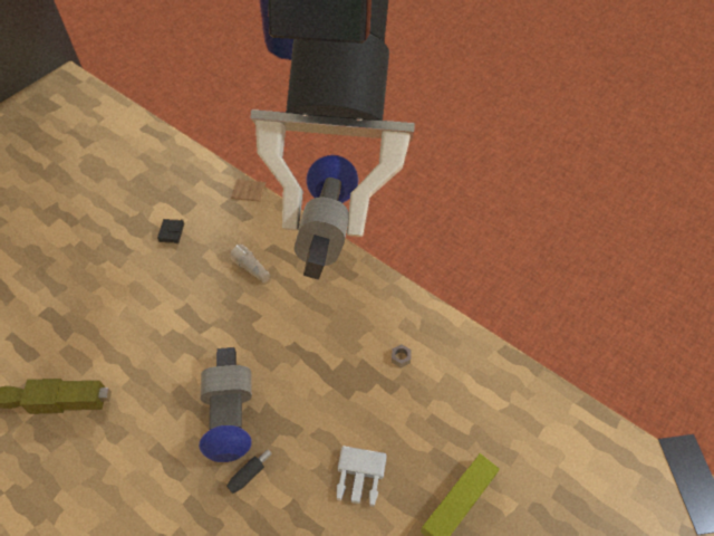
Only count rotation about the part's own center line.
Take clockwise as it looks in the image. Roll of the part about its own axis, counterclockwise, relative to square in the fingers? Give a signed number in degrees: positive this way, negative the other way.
-15.2
